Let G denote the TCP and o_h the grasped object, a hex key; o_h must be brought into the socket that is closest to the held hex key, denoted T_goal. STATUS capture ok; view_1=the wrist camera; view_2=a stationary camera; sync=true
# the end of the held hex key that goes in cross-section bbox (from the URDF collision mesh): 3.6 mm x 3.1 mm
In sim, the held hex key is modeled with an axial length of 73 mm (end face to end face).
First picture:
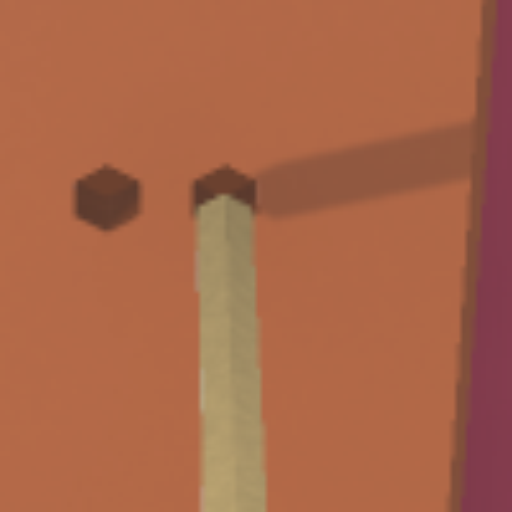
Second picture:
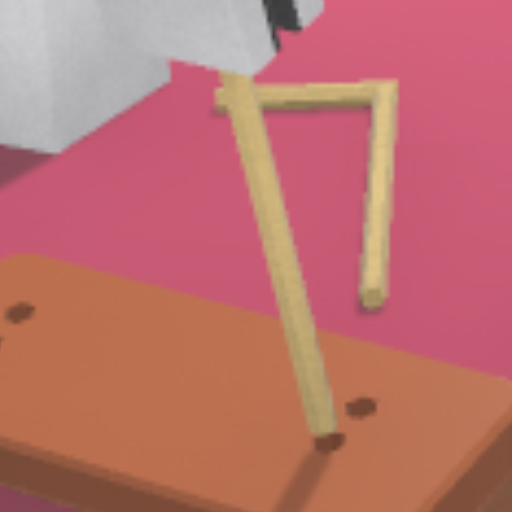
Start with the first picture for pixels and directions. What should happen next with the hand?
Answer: It's lined up and straight, so guide it straight in.
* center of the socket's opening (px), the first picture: [225, 199]
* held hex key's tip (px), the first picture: [224, 219]
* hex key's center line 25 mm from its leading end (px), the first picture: [232, 456]
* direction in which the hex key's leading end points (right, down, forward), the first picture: [0.00, -0.63, 0.78]
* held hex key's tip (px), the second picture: [324, 427]
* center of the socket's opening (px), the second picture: [328, 442]
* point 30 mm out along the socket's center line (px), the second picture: [277, 235]
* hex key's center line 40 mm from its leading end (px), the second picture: [254, 147]
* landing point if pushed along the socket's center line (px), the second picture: [327, 441]
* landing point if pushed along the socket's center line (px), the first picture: [223, 202]
